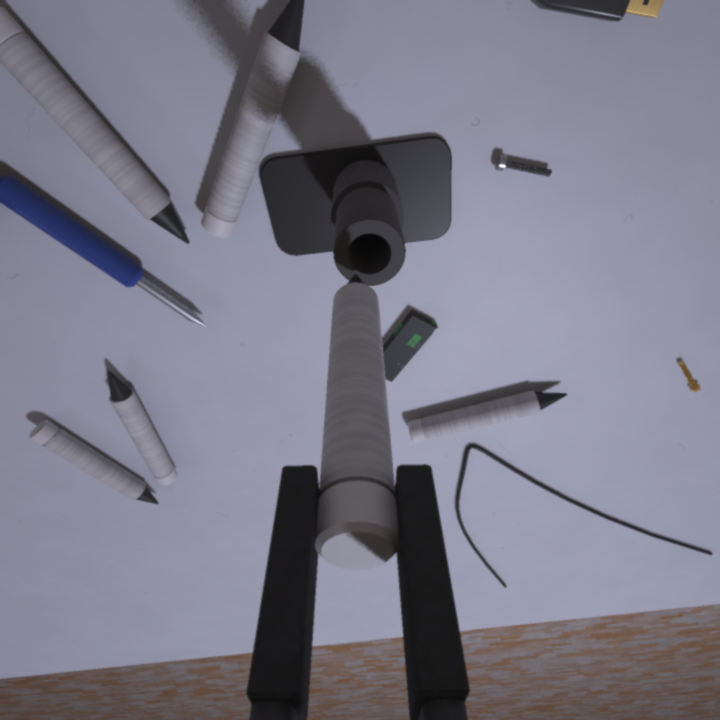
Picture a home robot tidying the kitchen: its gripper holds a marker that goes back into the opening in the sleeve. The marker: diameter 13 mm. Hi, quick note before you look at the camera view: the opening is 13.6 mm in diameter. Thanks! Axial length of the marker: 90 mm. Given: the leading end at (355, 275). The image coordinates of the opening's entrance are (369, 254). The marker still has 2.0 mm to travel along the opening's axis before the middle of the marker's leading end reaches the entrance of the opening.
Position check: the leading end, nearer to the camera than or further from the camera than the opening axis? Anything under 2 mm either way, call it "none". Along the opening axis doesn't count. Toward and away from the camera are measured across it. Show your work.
Leading end at (355, 275), opening at (369, 254)
Gap along the axis ≈ 2.0 mm
Pushed straight in, it lands at (355, 272)
Its miss has a component of 18.0 px further from the camera
Scale that way ≈ 2.96 px/mm
Offset = 18.0 / 2.96 = 6.1 mm
So: further
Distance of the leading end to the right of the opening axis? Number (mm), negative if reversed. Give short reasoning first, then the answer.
Leading end at (355, 275), opening at (369, 254)
Gap along the axis ≈ 2.0 mm
Pushed straight in, it lands at (355, 272)
Its miss has a component of 14.4 px to the left
Scale that way ≈ 3.2 px/mm
Offset = 14.4 / 3.2 = 4.5 mm
So: -4.5
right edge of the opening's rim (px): (391, 253)
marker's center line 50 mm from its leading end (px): (356, 379)
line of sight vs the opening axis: 24°
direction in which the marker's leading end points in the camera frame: [-0.01, -0.61, 0.79]
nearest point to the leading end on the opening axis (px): (369, 257)
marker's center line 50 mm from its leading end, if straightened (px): (356, 379)
